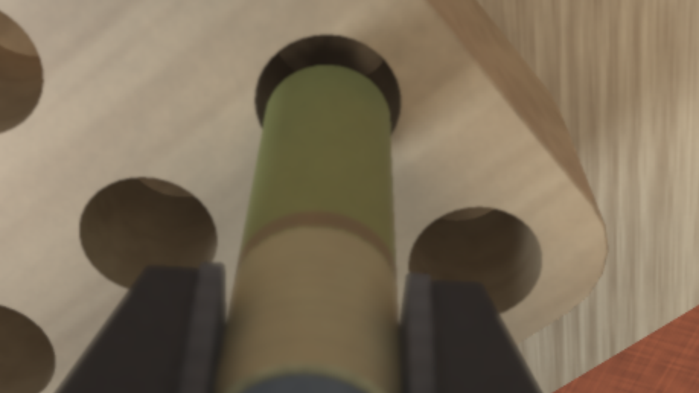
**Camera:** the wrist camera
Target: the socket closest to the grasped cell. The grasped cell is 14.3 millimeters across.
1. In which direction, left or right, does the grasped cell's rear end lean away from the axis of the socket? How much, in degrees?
0°
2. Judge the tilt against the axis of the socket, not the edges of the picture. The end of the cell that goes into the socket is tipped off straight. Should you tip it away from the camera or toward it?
away
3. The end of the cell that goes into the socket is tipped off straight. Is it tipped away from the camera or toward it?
toward
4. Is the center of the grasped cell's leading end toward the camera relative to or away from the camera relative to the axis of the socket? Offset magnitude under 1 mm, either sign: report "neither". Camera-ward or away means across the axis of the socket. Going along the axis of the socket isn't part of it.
away
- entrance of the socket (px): x=328, y=103
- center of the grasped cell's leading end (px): x=327, y=120
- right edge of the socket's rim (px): x=400, y=108
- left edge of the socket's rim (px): x=254, y=97
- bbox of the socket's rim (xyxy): [254, 34, 401, 167]
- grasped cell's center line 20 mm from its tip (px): x=321, y=216
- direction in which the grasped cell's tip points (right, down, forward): [-0.02, -0.49, 0.87]
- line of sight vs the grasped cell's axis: 28°
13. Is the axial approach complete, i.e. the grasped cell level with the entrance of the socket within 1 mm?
yes
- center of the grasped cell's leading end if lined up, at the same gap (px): x=327, y=104
